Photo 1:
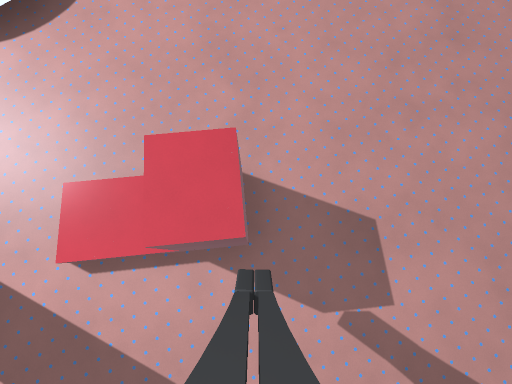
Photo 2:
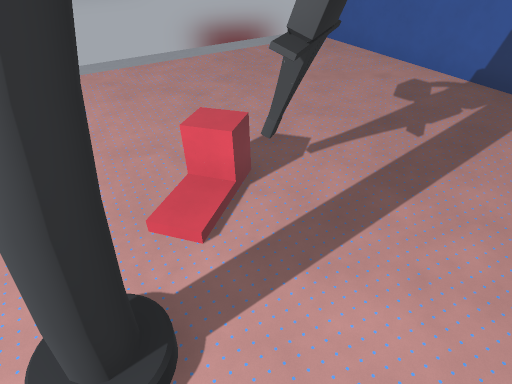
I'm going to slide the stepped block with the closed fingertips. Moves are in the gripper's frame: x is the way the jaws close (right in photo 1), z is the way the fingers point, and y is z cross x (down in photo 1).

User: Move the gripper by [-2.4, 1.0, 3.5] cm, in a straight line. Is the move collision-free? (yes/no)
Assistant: yes
